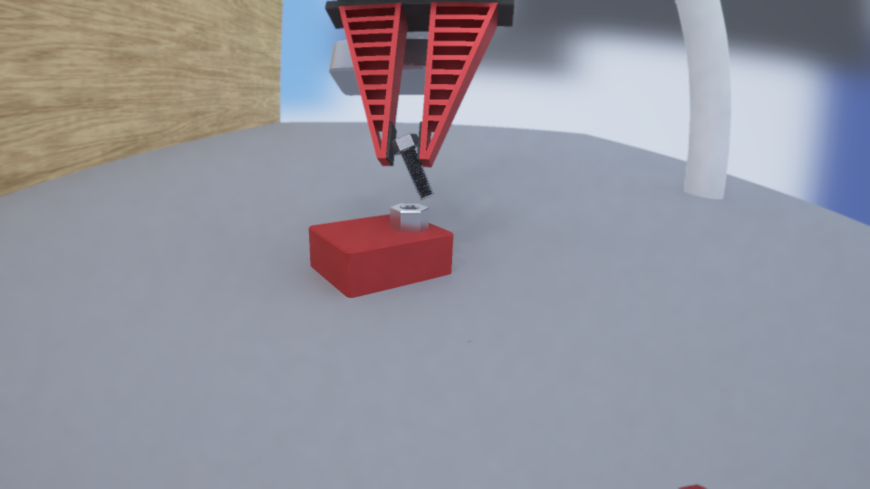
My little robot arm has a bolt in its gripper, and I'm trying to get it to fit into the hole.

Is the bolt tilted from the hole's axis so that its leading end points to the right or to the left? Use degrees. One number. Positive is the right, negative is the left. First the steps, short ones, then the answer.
Leading end at (427, 197)
30 mm back along its center line: (403, 139)
If it were straight, that would be at (430, 134)
The difference has a component of 26.9 px to the left
At about 2.14 px/mm, that's 26.9 / 2.14 = 12.6 mm
Its top leans asin(12.6 / 30) = 25° that way, so its leading end points to the right
Answer: 25
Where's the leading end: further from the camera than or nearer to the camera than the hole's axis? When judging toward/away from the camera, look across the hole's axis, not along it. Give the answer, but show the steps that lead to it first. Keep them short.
Leading end at (427, 197), hole at (409, 207)
Gap along the axis ≈ 6.7 mm
Pushed straight in, it lands at (427, 211)
Its miss has a component of 3.6 px nearer to the camera
Scale that way ≈ 0.49 px/mm
Offset = 3.6 / 0.49 = 7.3 mm
Answer: Nearer
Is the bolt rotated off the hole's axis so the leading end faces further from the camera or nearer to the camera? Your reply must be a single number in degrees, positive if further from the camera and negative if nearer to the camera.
-15
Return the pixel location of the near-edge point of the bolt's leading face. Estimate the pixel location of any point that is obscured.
(426, 197)
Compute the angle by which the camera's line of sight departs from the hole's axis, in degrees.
76
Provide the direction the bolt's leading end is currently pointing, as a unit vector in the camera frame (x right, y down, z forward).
[0.39, 0.92, 0.07]
